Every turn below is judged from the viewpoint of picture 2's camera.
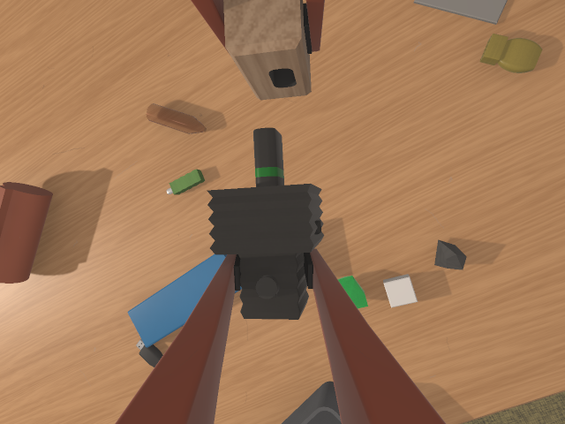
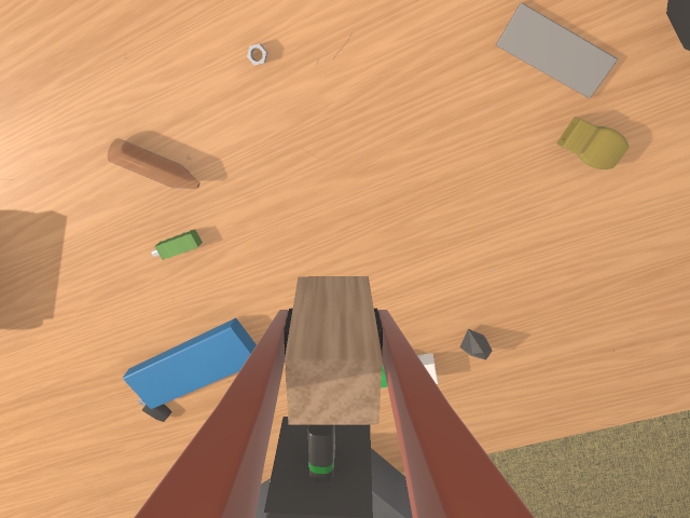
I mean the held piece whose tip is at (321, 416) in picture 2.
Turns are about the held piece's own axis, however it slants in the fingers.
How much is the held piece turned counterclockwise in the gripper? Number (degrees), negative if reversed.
-13
